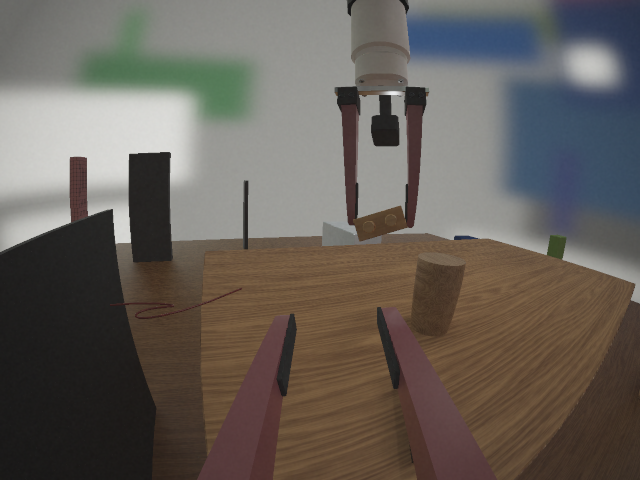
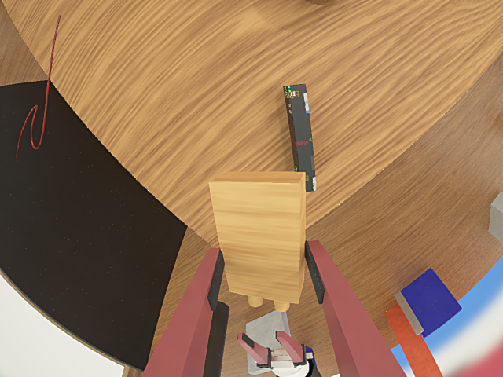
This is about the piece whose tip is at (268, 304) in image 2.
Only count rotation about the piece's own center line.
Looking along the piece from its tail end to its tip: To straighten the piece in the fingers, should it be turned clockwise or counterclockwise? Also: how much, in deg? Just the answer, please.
19° counterclockwise
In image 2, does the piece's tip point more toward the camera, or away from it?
Away
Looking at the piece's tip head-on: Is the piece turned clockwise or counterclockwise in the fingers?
Counterclockwise
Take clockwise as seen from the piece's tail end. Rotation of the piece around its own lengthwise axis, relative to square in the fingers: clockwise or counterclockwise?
Clockwise
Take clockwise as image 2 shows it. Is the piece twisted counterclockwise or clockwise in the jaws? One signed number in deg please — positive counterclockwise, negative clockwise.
-19
